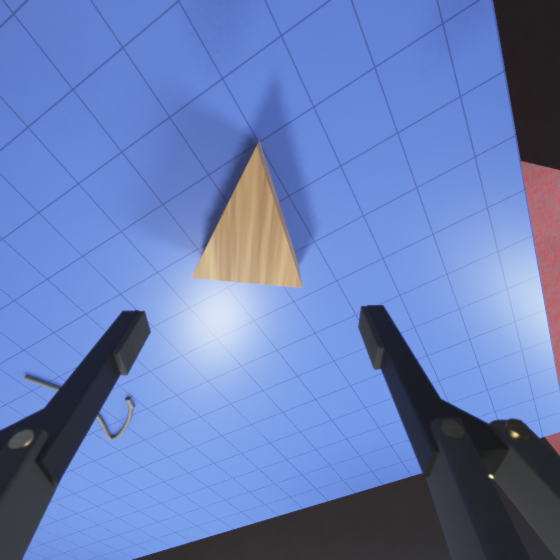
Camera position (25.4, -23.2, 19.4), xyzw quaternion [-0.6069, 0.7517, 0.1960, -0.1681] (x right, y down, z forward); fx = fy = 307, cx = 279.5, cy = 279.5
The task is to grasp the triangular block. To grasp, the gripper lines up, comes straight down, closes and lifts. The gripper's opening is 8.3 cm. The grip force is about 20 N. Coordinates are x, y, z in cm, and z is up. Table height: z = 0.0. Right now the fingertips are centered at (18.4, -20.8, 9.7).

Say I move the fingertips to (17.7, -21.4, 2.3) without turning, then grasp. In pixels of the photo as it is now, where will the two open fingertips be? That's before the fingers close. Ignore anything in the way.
(204, 253) and (340, 251)

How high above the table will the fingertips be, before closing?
2.3 cm

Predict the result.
A finger hits the triangular block on the way in.

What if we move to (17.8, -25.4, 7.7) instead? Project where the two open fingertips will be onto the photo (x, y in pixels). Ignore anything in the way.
(265, 287) and (452, 283)

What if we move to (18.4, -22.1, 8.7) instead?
(185, 301) and (384, 297)
